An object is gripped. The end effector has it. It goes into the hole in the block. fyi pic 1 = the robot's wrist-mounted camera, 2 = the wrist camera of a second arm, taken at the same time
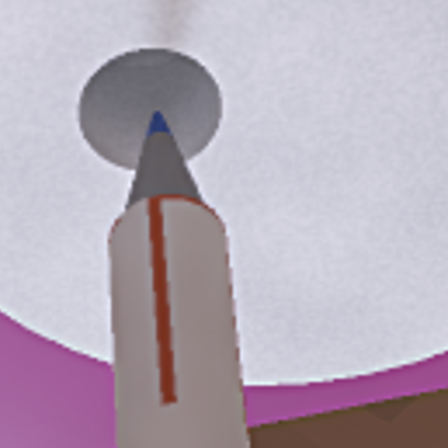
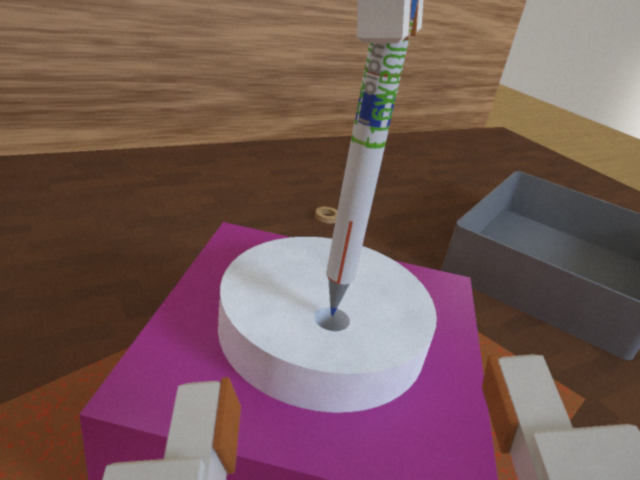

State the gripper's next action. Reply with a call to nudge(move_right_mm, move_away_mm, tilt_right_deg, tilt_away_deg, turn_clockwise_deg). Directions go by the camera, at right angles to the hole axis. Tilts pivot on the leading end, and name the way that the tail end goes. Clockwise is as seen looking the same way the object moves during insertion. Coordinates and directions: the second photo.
nudge(0.3, -0.9, 0, 0, 0)
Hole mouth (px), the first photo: [150, 112]
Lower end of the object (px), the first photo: [157, 116]
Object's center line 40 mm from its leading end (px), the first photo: [176, 355]
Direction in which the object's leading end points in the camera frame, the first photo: [-0.03, -0.80, 0.60]
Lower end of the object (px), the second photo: [332, 314]
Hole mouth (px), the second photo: [332, 318]
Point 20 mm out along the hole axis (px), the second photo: [339, 284]
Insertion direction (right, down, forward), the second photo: [-0.15, 0.84, 0.52]
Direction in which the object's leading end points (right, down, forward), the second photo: [-0.15, 0.84, 0.52]
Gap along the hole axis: 0.16 cm
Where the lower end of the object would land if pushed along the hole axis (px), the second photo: [331, 317]
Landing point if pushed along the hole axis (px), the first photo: [156, 107]
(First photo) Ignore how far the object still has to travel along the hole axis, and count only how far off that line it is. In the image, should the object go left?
Yes
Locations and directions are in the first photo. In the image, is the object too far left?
No
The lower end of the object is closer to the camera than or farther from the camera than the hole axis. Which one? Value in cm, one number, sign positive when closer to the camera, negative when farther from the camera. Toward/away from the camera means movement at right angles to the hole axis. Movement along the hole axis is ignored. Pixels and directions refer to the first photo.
0.05
